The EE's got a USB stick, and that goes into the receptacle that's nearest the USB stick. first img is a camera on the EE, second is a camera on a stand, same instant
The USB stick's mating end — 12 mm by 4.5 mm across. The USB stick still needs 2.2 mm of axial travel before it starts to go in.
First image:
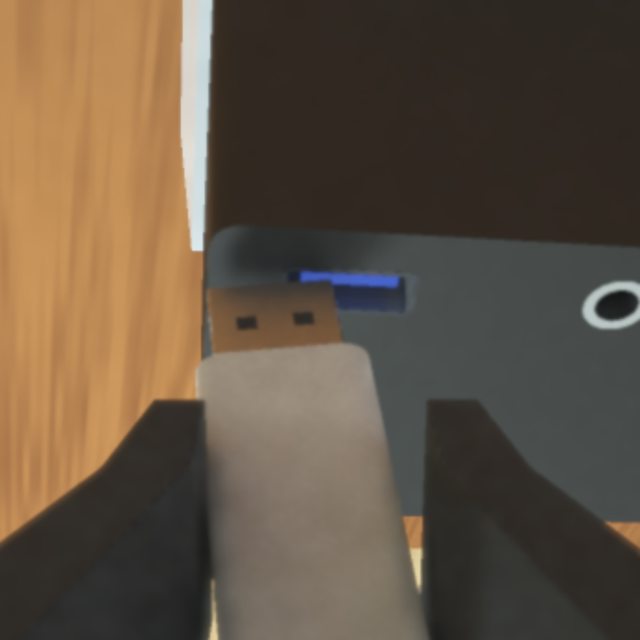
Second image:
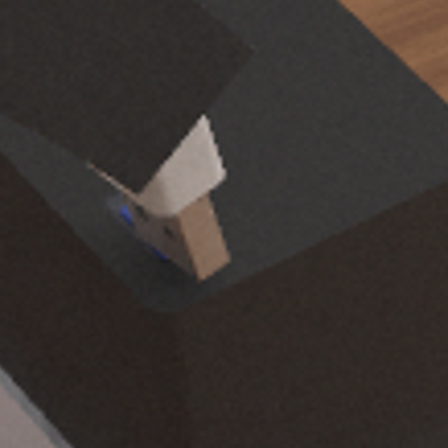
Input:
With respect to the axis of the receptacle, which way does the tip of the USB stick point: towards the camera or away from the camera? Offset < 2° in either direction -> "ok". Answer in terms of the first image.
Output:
away

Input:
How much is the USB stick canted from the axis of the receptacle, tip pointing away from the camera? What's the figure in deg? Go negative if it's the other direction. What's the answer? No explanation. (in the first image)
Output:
7

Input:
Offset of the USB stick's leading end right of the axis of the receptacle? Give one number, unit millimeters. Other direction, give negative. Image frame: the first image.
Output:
-7.7

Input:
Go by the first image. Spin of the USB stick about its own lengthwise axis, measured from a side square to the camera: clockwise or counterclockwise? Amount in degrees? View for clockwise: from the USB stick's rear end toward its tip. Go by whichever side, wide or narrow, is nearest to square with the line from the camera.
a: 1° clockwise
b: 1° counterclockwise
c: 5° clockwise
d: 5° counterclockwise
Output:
c

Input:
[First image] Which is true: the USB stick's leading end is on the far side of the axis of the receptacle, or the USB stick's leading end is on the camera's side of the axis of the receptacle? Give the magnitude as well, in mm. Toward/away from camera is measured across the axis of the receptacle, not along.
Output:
camera's side, 1.5 mm

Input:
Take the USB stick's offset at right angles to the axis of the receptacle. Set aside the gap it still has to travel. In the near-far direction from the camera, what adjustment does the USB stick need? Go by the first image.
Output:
Move it farther from the camera.

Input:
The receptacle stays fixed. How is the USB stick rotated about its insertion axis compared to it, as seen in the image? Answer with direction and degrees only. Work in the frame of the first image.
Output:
counterclockwise 6 degrees

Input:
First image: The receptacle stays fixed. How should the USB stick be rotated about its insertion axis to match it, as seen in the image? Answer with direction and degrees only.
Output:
clockwise 6 degrees

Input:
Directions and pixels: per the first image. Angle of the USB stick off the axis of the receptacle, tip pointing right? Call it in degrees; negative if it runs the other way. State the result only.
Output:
-5

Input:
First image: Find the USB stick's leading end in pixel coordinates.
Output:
(270, 300)

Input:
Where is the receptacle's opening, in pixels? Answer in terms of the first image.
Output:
(349, 291)

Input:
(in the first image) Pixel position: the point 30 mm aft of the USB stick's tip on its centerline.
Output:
(304, 534)

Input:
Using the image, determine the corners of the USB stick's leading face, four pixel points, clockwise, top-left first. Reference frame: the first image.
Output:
(206, 287), (331, 277), (331, 313), (209, 323)

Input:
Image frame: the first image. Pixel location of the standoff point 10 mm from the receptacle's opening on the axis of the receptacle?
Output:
(354, 369)

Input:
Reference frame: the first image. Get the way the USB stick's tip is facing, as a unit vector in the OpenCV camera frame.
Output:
[-0.12, -0.76, 0.63]

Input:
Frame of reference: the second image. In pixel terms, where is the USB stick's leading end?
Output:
(183, 248)

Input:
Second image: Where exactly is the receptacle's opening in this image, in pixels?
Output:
(153, 221)

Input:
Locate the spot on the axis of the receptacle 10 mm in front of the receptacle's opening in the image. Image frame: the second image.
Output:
(143, 155)

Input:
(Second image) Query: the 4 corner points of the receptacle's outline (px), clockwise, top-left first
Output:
(106, 200), (142, 183), (200, 243), (163, 261)

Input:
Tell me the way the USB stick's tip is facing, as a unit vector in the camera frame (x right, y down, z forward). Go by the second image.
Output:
[0.11, 0.62, 0.78]

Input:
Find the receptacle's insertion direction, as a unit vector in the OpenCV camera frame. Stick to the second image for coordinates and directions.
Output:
[-0.04, 0.64, 0.77]

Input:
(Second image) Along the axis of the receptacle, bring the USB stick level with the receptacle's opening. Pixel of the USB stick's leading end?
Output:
(185, 262)

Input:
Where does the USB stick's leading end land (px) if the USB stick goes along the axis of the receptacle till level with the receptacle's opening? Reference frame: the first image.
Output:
(269, 283)
